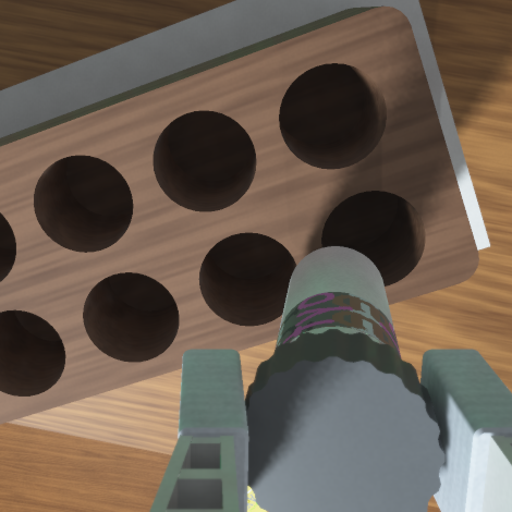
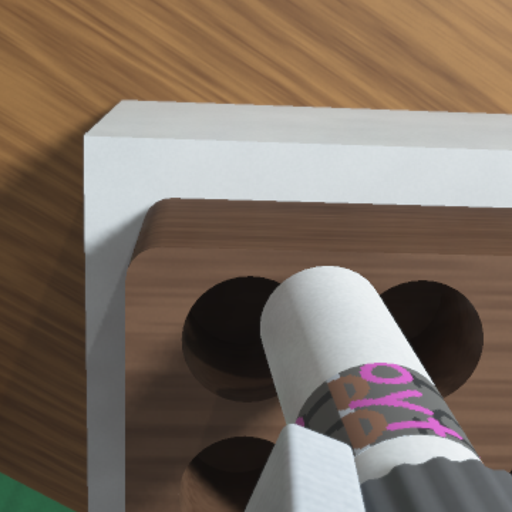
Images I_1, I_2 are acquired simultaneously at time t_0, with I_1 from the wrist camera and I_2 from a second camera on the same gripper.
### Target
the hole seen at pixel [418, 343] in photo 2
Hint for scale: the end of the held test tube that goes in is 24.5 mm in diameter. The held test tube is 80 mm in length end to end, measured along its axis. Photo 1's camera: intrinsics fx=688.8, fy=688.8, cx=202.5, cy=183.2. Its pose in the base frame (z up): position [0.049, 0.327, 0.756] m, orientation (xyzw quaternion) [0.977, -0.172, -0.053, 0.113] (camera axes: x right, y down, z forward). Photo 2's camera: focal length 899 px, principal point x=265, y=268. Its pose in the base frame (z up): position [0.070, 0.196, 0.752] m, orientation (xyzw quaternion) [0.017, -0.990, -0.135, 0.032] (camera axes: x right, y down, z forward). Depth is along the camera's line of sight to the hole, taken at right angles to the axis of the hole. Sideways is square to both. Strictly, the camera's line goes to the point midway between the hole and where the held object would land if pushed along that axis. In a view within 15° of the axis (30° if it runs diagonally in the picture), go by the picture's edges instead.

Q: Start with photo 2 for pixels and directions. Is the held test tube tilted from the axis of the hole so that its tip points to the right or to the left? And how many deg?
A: left, 1°
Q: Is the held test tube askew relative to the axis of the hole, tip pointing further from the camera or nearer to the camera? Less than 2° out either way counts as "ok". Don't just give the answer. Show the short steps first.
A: Tip at x=321, y=321
50 mm back along its center line: x=389, y=473
If it were straight, that would be at x=363, y=436
The difference has a component of 46.2 px further from the camera
At about 6.28 px/mm, that's 46.2 / 6.28 = 7.4 mm
Its rear end leans asin(7.4 / 50) = 9° that way, so its tip points nearer to the camera
So: nearer
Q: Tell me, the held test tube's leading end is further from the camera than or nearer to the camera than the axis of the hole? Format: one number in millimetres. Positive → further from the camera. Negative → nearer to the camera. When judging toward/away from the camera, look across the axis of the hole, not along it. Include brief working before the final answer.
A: Photo 2: tip at x=321, y=321, hole at x=418, y=343
Photo 1: tip at x=336, y=290, hole at x=248, y=280
Let g be the gap along the axis, d the offset away from photo 2's camera, and s the offset to the right in photo 2
s ≈ -15.4 mm
In photo 2 it looks -13.4 mm out along the axis: 0.41 g + 0.91 d + 0.09 s = -13.4
In photo 1 it looks 2.6 mm out along the axis: 0.37 g - 0.61 d + 0.7 s = 2.6
Solving: g = 8.3 mm, d = -16.9 mm
So: -16.9
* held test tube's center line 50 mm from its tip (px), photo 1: x=336, y=370
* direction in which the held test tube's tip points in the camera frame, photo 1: [0.19, -0.15, 0.97]
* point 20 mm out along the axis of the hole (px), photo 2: x=442, y=381
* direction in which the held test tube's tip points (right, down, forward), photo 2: [-0.14, -0.38, 0.91]
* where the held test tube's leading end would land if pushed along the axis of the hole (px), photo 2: x=316, y=308
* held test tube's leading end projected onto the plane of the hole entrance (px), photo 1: x=332, y=279
